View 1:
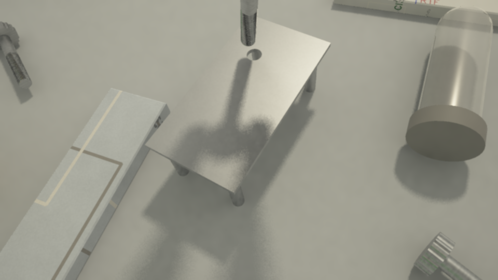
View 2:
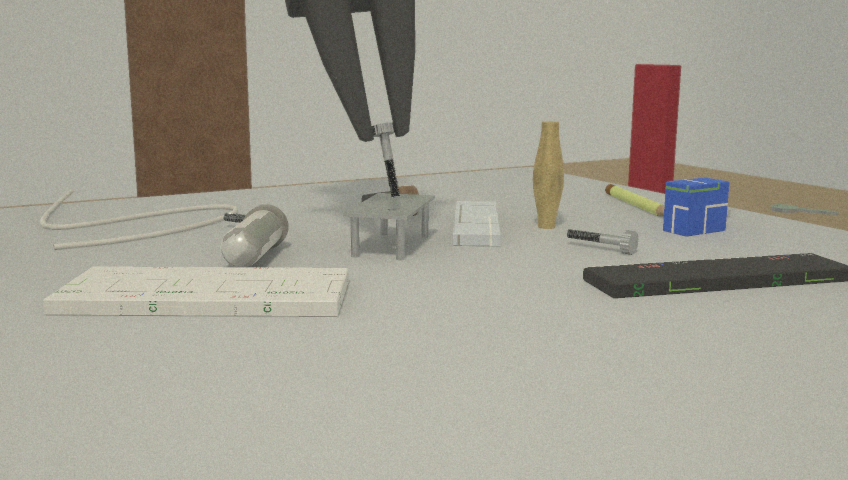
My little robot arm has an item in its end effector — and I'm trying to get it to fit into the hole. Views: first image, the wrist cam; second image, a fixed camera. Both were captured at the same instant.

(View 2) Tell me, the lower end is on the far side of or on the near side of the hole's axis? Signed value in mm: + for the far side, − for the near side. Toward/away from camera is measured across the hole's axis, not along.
-0.5
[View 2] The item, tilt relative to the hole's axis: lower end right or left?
Right
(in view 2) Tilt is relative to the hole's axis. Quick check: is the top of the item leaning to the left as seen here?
Yes.
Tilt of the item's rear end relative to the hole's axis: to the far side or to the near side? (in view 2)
Far side
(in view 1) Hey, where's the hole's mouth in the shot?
[254, 54]
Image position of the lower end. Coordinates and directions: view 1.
[248, 39]
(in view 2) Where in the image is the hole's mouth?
[392, 209]
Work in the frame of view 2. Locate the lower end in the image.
[395, 197]
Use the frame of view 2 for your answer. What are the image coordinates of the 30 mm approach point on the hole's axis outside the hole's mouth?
[392, 159]
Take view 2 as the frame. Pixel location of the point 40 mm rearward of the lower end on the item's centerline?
[383, 131]
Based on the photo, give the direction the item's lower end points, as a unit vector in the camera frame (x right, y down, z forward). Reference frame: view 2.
[0.19, 0.98, -0.03]
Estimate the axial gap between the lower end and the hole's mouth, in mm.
7.5 mm
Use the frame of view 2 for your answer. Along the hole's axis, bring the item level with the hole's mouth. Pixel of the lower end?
[395, 209]
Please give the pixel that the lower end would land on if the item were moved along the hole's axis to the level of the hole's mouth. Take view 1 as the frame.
[250, 53]
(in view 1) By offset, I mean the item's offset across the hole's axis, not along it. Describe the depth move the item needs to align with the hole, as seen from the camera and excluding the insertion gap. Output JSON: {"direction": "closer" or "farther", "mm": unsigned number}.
{"direction": "closer", "mm": 1.1}
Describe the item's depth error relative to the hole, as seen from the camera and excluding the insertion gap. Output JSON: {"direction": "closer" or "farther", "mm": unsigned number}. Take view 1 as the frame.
{"direction": "farther", "mm": 1.1}
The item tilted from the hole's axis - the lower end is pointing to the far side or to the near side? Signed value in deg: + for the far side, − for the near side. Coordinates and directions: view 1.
17.4
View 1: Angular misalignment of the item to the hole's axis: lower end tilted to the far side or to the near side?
Far side
